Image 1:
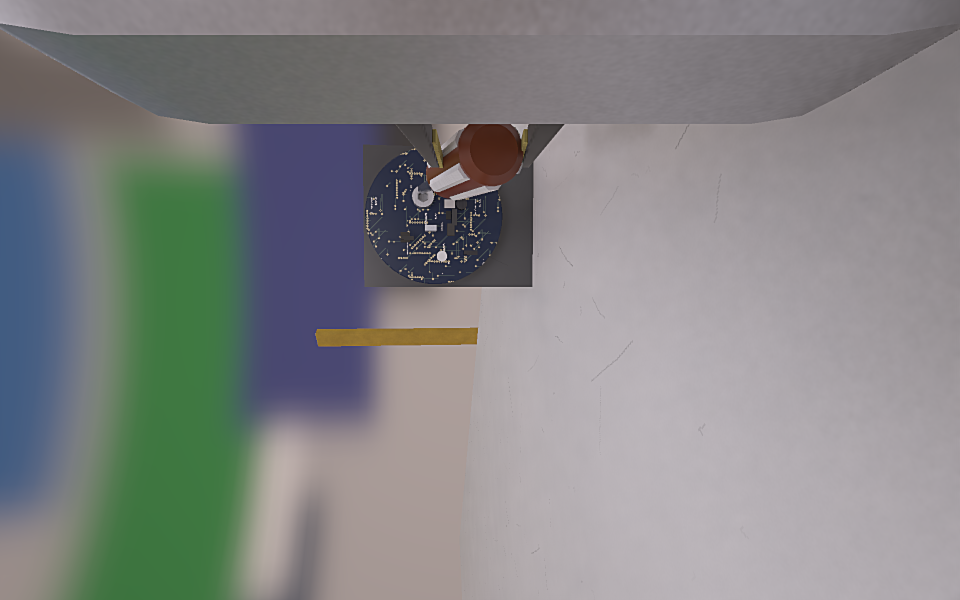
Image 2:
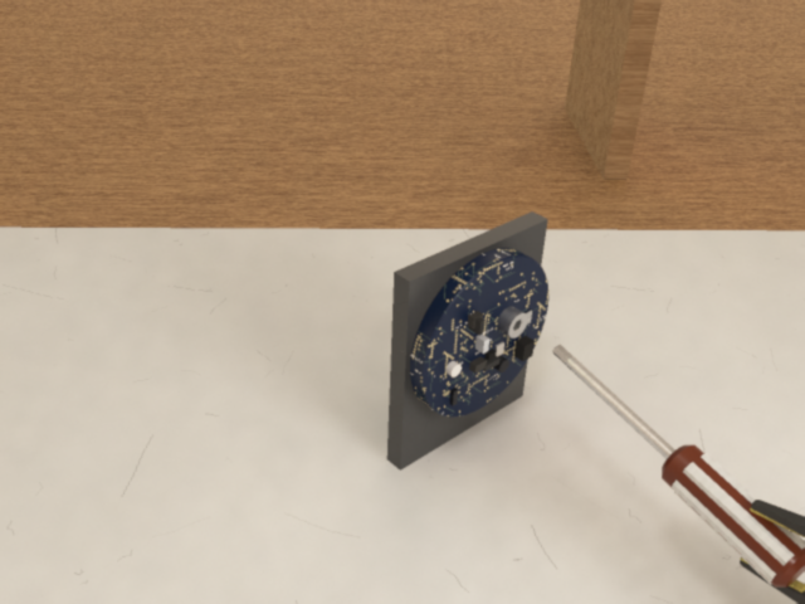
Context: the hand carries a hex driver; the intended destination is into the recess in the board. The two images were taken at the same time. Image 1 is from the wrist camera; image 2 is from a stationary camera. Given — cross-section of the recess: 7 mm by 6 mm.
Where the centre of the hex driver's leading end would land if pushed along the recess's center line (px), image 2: (518, 325)
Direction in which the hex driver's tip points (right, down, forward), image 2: [-0.58, -0.60, 0.55]
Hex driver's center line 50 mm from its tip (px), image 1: (436, 181)
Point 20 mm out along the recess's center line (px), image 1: (422, 190)
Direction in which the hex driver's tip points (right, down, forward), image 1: [-0.27, -0.14, 0.95]
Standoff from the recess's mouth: 26 mm
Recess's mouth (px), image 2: (518, 325)
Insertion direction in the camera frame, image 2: [-0.67, -0.43, 0.60]
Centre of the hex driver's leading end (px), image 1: (422, 189)
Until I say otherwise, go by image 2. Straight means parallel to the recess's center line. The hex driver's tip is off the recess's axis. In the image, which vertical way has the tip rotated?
Up
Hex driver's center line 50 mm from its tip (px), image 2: (626, 413)
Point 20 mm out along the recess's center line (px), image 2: (547, 343)
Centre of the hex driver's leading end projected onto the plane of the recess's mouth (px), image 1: (423, 196)
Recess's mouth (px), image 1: (423, 196)
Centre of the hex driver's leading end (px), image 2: (556, 348)
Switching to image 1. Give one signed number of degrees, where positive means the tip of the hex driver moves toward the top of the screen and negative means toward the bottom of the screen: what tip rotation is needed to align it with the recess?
-5
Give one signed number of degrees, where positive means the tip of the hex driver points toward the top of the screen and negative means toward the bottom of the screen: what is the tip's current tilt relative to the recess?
5
